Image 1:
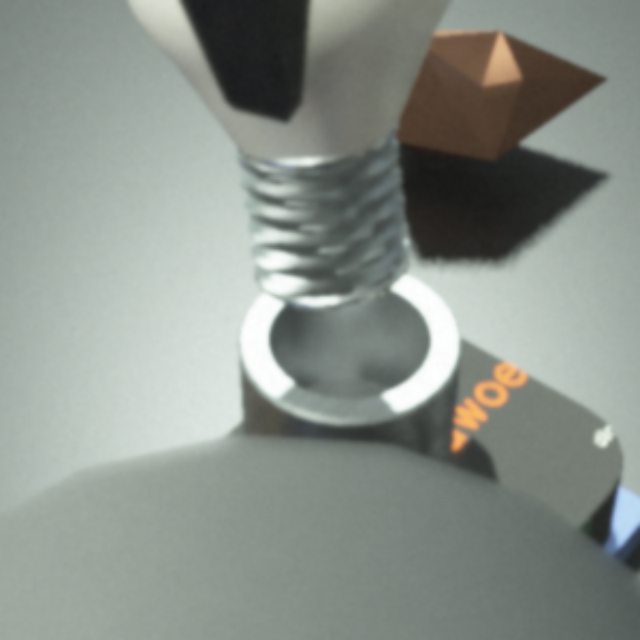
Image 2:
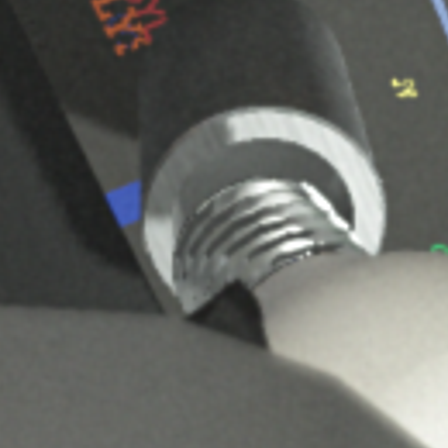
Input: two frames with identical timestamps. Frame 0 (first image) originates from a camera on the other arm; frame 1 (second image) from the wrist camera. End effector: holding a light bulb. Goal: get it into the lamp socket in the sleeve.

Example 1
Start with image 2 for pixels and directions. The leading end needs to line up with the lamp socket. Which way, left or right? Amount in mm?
1.3 mm right
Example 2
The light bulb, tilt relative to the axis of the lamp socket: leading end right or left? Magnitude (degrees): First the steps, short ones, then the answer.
Leading end at (251, 252)
20 mm back along its center line: (351, 384)
If it were straight, that would be at (269, 386)
The difference has a component of 81.8 px right
At about 14.71 px/mm, that's 81.8 / 14.71 = 5.6 mm
Its back end leans asin(5.6 / 20) = 16° that way, so its leading end points left
Answer: 16° left
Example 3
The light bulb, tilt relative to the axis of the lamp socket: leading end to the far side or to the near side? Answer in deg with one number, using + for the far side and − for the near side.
-3
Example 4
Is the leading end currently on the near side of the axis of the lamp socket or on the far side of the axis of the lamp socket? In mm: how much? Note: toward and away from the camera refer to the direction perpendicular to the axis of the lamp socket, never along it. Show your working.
Image 2: leading end at (251, 252), lamp socket at (263, 221)
Image 1: leading end at (333, 272), lamp socket at (349, 337)
Let g be the gap along the axis, d the offset away from image 2's camera, and s the offset to the right in image 2
s ≈ -1.3 mm
In image 2 it looks 2.2 mm out along the axis: 0.44 g + 0.9 d + 0.01 s = 2.2
In image 1 it looks 5.6 mm out along the axis: 0.7 g + 0.42 d + 0.58 s = 5.6
Solving: g = 10.8 mm, d = -2.8 mm
Answer: 2.8 mm to the near side
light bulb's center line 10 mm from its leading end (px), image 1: (320, 169)
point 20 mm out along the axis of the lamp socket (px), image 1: (352, 171)
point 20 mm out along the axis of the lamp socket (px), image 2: (281, 340)
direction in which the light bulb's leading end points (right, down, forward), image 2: [-0.27, -0.35, 0.90]
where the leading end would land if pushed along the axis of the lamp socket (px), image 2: (244, 193)
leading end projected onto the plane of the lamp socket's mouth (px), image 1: (333, 358)
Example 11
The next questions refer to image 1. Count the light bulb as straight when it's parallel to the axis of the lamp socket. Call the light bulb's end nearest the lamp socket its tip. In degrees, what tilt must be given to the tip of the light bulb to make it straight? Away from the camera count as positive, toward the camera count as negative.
+15°
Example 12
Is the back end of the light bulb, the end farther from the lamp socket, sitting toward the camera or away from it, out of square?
Away from it
